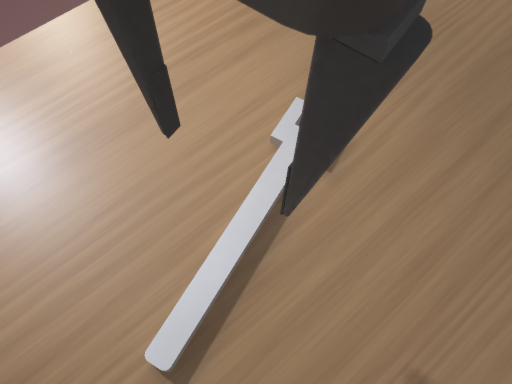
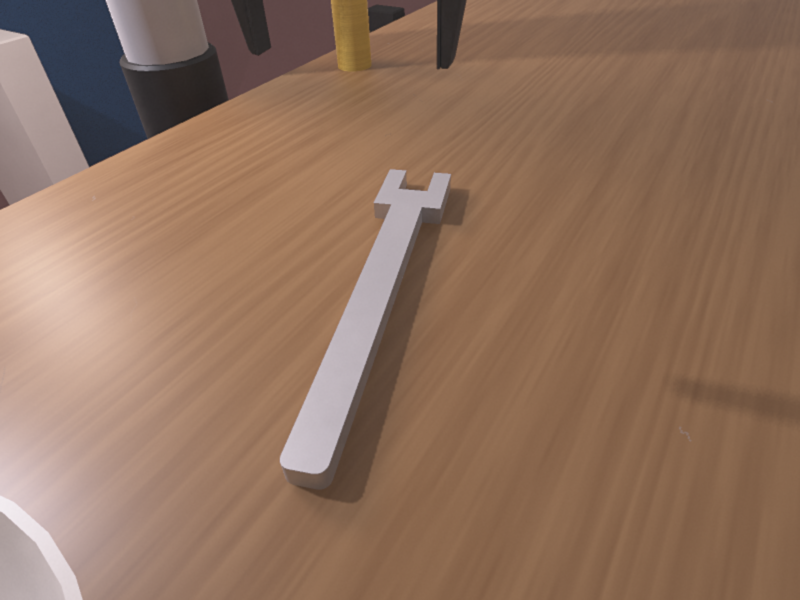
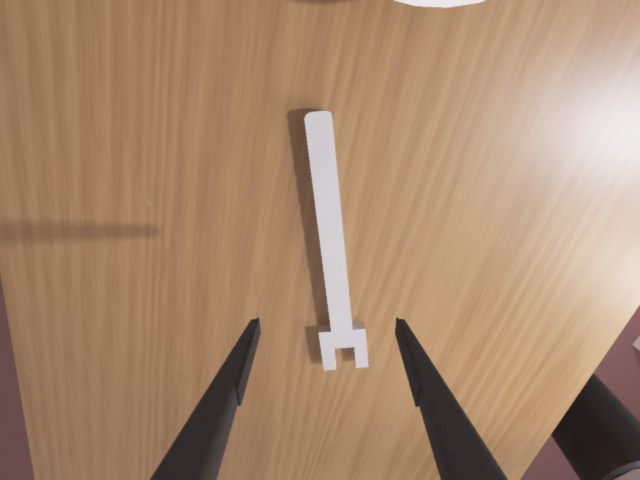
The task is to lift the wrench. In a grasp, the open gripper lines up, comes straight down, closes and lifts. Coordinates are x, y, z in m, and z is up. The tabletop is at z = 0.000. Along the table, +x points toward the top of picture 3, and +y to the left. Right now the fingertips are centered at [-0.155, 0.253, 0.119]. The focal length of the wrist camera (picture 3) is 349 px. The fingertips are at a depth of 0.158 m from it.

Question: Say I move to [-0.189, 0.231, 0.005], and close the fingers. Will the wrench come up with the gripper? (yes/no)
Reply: yes

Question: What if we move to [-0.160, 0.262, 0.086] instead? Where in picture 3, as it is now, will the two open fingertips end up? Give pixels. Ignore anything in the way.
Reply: [255, 294] and [366, 294]

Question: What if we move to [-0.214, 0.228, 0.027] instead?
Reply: [319, 314] and [399, 314]

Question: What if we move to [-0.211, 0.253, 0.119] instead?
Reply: [267, 414] and [386, 415]

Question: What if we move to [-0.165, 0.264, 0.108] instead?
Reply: [243, 328] and [367, 328]

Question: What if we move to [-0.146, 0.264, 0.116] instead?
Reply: [235, 302] and [370, 302]

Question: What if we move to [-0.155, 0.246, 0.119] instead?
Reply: [274, 325] and [409, 325]

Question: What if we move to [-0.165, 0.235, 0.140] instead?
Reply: [296, 375] and [445, 376]

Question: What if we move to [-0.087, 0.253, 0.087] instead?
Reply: [262, 161] and [394, 160]
